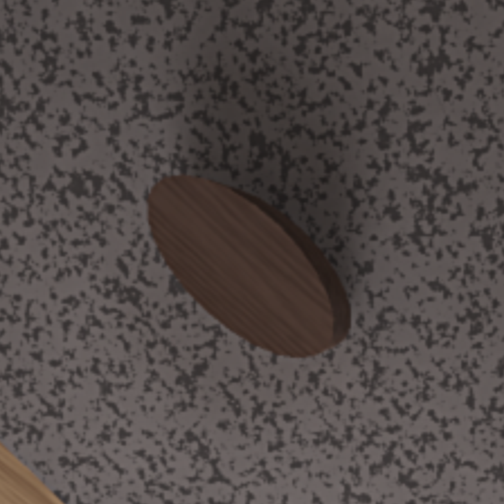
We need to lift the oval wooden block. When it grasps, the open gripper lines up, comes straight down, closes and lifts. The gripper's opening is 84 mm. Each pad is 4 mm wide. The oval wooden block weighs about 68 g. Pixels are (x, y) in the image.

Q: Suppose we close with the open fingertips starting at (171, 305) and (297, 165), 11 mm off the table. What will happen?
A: It's held firmly, and lifts cleanly.
